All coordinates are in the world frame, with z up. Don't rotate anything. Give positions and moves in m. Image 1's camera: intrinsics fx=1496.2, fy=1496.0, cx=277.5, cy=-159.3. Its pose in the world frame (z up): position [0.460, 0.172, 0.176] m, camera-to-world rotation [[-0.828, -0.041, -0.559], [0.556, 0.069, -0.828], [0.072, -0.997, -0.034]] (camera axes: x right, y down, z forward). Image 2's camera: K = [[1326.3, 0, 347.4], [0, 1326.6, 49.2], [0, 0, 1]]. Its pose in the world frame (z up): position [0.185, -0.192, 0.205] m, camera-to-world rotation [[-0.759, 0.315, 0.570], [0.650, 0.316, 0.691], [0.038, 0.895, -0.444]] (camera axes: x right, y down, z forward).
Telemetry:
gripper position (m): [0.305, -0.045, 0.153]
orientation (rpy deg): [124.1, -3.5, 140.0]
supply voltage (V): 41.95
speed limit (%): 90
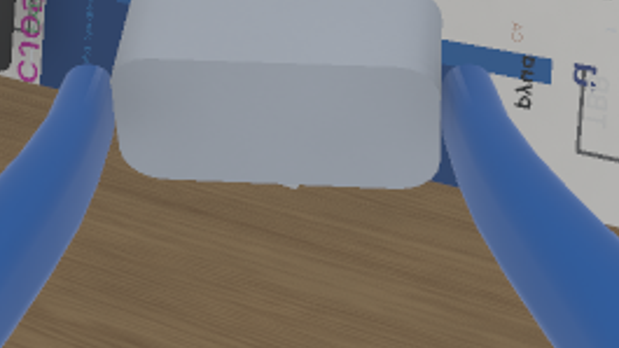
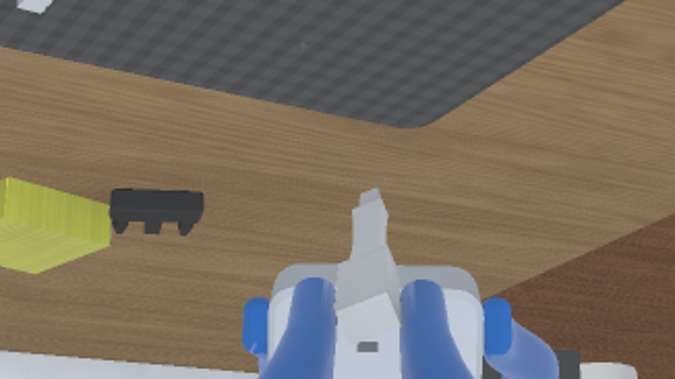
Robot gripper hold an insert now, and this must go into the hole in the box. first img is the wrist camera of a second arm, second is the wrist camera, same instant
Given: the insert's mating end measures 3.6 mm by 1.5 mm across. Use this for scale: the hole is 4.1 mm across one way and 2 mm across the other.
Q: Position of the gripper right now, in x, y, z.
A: [0.305, -0.045, 0.153]
